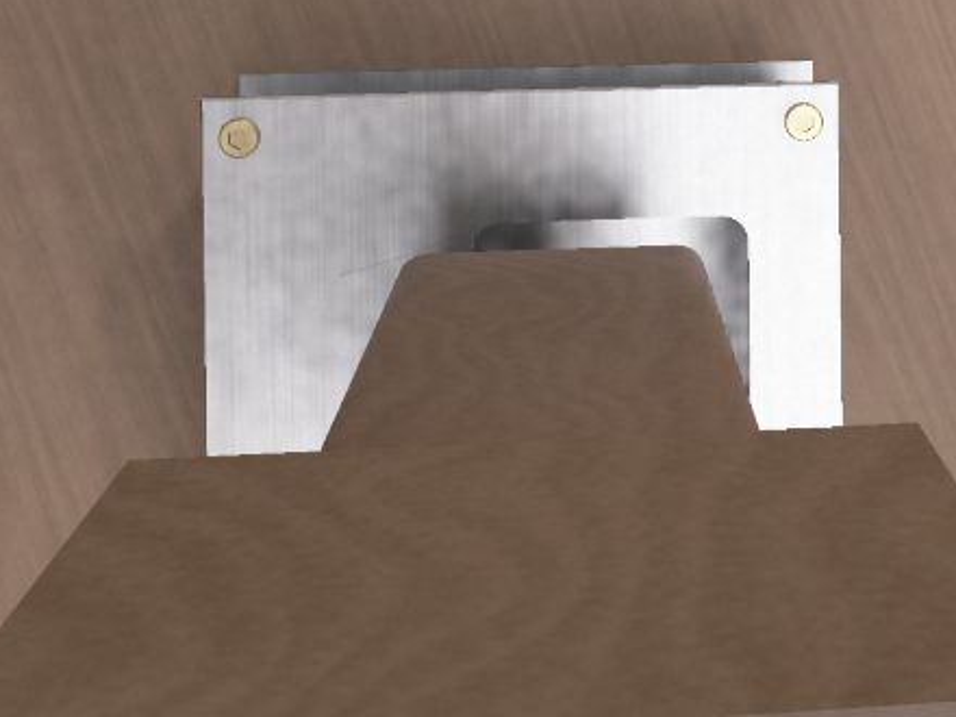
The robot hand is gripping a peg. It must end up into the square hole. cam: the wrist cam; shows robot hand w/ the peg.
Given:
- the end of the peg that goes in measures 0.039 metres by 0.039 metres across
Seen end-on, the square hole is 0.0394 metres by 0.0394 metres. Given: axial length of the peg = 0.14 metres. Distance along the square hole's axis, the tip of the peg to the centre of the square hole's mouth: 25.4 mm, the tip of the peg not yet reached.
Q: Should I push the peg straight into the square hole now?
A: No. Shift the peg 8.0 mm to the right and 1.8 mm away from the viewer. Then slide it straight in.
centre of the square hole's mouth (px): (613, 357)
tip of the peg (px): (554, 402)
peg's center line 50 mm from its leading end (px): (548, 557)
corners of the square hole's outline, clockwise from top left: (471, 224), (748, 214), (752, 488), (475, 502)
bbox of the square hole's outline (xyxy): [471, 214, 752, 502]
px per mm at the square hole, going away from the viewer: 7.0
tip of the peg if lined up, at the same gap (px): (617, 412)
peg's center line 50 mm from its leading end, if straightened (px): (548, 557)
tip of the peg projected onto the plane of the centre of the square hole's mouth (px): (556, 347)
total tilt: 0°
